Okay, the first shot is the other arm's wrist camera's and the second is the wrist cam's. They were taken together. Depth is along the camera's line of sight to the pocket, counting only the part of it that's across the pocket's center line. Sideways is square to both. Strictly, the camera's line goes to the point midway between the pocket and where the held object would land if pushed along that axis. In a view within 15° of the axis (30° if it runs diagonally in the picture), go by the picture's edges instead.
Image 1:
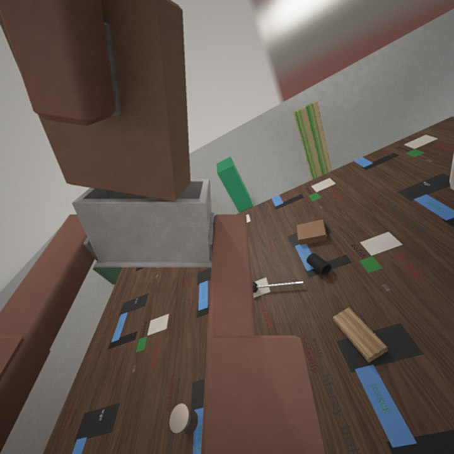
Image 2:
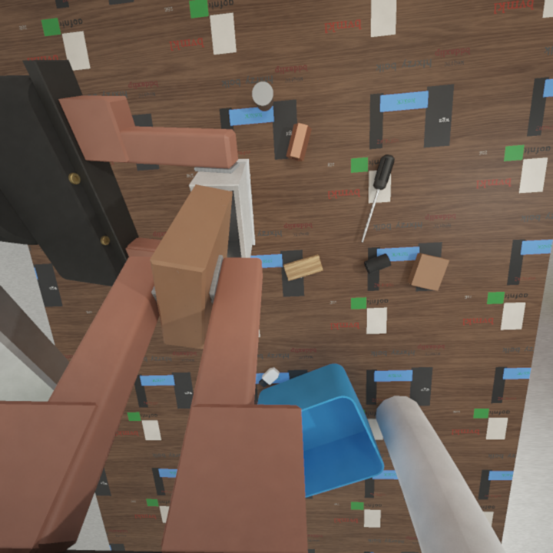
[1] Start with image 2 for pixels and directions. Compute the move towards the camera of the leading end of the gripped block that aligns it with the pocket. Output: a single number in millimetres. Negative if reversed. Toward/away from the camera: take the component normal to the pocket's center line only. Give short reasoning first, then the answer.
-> Image 2: leading end at x=213, y=229, pocket at x=222, y=234
Image 1: leading end at x=131, y=184, pocket at x=147, y=189
Let g be the gap along the axis, d the offset away from image 2's camera, and s the offset to the right in image 2
s ≈ -4.2 mm
In image 2 it looks -0.7 mm out along the axis: 0.54 g + 0.84 d + 0.03 s = -0.7
In image 1 it looks 2.3 mm out along the axis: 0.92 g - 0.29 d + 0.28 s = 2.3
Solving: g = 3.0 mm, d = -2.6 mm
So: -2.6

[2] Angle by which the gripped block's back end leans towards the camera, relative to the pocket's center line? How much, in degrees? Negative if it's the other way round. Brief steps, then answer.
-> Leading end at x=213, y=229
30 mm back along its center line: x=194, y=277
If it were straight, that would be at x=196, y=274
The difference has a component of 4.3 px away from the camera
At about 2.2 px/mm, that's 4.3 / 2.2 = 2.0 mm
Its back end leans asin(2.0 / 30) = 4° that way, so its leading end points towards the camera
So: -4

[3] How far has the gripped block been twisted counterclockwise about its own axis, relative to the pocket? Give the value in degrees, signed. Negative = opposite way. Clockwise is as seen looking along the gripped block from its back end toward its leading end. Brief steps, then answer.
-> Across its leading end, its midline runs from x=198, y=226 to x=227, y=232
Matched to the pocket, that would run from x=198, y=229 to x=227, y=229
So it's rolled about 12° clockwise
So: -12

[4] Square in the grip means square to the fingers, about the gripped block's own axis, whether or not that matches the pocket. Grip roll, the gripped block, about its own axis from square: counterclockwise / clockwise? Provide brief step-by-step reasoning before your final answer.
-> Across its leading end, its midline runs from x=198, y=226 to x=227, y=232
Square in the fingers, that would run from x=198, y=229 to x=227, y=229
So it's rolled about 11° clockwise
So: Clockwise
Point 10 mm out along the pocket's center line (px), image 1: x=141, y=162
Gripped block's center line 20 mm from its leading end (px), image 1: x=117, y=121
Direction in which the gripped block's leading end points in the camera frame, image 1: [-0.06, 0.80, 0.60]
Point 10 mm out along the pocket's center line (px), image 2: x=218, y=246
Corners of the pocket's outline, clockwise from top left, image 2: x=196, y=191, x=233, y=190, x=243, y=269, x=212, y=269
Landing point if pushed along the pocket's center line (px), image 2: x=214, y=225
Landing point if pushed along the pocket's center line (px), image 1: x=133, y=192
